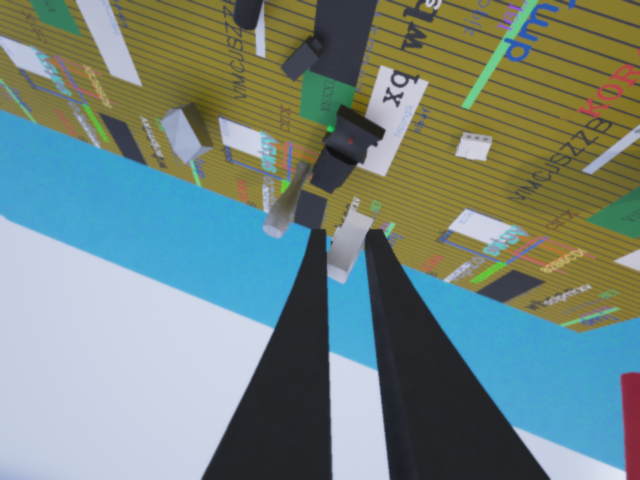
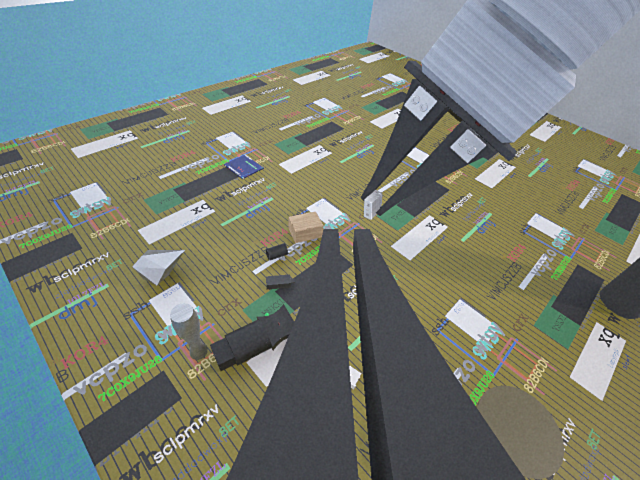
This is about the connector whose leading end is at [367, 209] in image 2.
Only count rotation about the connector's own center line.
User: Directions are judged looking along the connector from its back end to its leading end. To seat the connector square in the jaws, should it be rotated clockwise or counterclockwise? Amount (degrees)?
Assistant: 27.3° counterclockwise
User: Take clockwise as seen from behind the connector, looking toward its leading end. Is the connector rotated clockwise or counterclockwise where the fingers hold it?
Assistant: Clockwise
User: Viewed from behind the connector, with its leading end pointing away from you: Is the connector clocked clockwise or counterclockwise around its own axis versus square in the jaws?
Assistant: Clockwise
